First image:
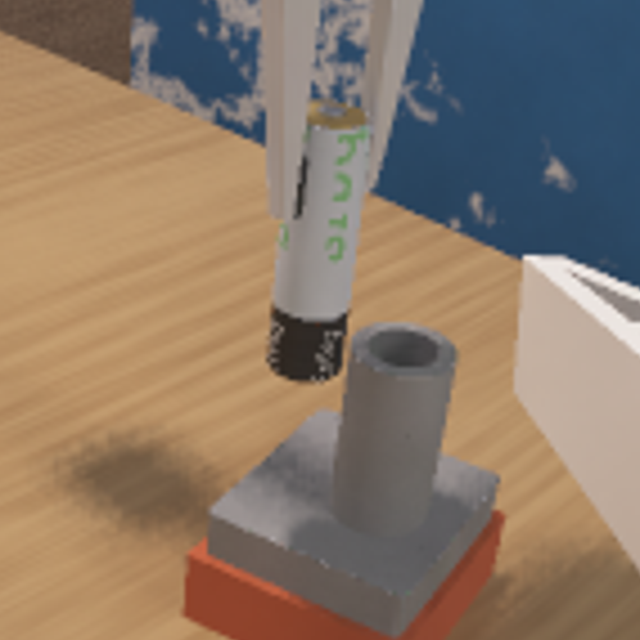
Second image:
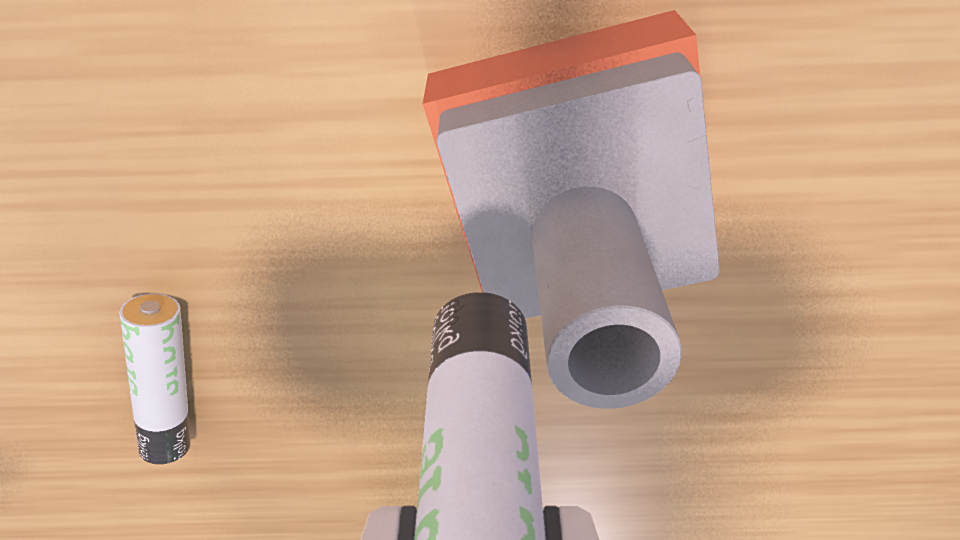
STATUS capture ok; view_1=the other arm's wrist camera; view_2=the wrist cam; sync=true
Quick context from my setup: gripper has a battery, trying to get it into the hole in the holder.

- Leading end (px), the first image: [304, 363]
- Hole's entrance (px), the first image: [404, 347]
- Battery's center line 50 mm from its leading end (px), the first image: [324, 176]
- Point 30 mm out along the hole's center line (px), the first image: [420, 242]
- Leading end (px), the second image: [479, 329]
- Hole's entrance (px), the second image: [614, 361]
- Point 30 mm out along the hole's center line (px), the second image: [641, 477]
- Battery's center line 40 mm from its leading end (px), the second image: [479, 495]
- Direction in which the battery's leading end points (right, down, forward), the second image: [0.00, -0.55, 0.83]
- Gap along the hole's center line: 0.13 cm
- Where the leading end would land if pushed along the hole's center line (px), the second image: [479, 325]
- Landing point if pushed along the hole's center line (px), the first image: [303, 368]
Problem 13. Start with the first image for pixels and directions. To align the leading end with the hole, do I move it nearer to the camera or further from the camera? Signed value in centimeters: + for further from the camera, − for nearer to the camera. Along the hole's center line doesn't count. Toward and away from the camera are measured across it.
1.57
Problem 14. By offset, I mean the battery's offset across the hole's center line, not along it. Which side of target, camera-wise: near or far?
Near.
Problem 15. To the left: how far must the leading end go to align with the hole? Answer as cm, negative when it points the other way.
-2.40
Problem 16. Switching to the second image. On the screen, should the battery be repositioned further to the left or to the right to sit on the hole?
It should be repositioned further to the right.
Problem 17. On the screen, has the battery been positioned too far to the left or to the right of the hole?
It has been positioned too far to the left.
